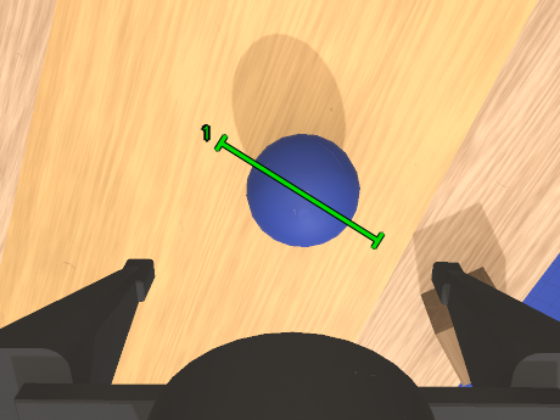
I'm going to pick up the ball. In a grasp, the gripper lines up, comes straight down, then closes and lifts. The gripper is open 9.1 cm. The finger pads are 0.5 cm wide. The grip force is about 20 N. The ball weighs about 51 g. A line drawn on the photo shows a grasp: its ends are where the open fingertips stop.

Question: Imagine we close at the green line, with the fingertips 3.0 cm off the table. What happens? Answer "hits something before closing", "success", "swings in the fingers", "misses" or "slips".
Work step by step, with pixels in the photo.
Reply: Open fingertips: (221, 142) and (377, 240)
Way in: clear.
The fingers overlap it by 2.5 cm from their tips.
Width at the pads: 5.4 cm
Once gripped, the pads press on it about 10° from head-on.
Weight: about 51 g
Center of mass: (303, 190), 0.1 cm horizontally from the middle of where it's gripped
The pads can hold that.
Answer: success
